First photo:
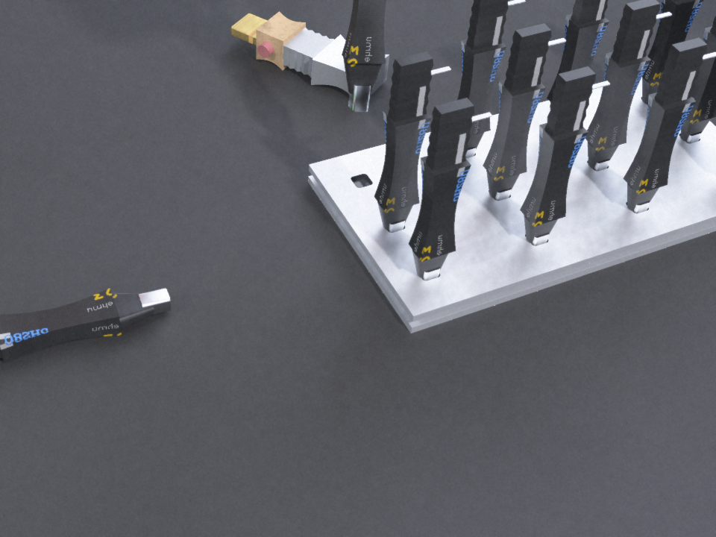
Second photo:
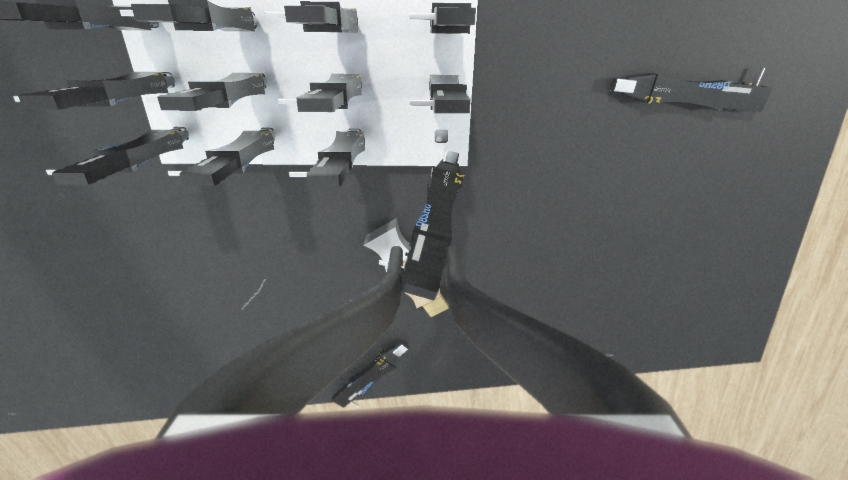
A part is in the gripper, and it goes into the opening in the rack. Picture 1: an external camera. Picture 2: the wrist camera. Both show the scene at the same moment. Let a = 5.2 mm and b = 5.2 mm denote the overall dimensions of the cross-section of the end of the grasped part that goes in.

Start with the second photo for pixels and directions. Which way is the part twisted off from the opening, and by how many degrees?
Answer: Clockwise, 13°

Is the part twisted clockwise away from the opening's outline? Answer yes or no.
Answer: Yes

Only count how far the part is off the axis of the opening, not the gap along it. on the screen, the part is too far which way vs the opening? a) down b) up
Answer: a

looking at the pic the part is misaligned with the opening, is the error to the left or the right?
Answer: to the right

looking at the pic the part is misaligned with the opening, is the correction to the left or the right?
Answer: to the left

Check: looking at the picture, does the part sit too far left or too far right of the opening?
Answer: Too far right

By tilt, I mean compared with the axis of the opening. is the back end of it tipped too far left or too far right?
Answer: left

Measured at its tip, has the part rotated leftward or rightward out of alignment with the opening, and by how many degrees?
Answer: Rightward, 10°

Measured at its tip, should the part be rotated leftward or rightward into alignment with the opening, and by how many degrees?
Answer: Leftward, 10°

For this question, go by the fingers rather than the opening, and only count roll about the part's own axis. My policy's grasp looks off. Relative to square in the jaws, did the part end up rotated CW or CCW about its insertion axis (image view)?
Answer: CW

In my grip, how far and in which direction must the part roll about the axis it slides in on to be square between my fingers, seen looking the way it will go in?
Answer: 12° counterclockwise

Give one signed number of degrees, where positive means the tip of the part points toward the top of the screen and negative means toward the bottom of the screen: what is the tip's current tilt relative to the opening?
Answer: 16

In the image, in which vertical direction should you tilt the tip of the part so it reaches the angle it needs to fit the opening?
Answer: Down

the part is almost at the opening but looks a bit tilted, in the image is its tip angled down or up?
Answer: its tip is angled up.
